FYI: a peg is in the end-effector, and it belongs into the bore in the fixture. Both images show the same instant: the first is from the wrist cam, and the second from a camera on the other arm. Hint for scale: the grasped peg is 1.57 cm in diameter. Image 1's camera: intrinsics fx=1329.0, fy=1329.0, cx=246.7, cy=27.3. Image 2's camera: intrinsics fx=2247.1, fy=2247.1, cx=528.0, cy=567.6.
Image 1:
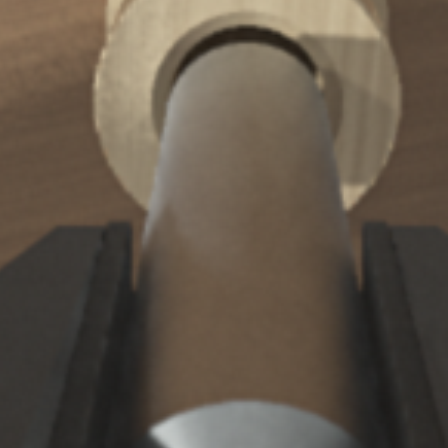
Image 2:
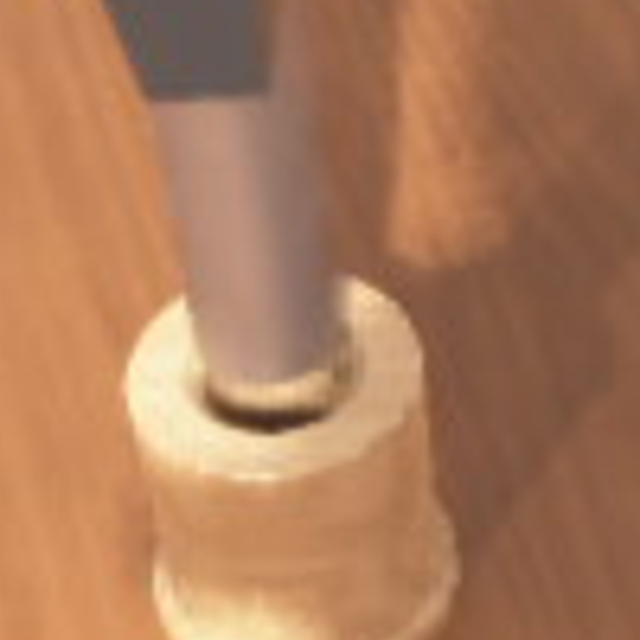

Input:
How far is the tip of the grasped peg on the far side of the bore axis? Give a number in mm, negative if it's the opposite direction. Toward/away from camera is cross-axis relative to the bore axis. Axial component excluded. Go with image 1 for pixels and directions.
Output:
0.0
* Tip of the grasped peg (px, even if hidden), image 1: (247, 114)
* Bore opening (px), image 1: (247, 105)
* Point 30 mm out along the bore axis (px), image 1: (247, 219)
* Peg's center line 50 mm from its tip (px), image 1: (247, 361)
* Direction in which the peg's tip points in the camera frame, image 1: [0.00, -0.25, 0.97]
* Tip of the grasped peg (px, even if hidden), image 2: (270, 346)
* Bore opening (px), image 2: (273, 366)
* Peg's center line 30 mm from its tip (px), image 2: (234, 118)
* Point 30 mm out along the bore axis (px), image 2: (238, 143)
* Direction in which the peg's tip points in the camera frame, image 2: [0.02, 0.64, 0.77]
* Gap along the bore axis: 3.0 mm
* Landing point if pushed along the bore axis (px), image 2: (273, 366)
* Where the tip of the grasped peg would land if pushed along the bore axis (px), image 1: (247, 105)
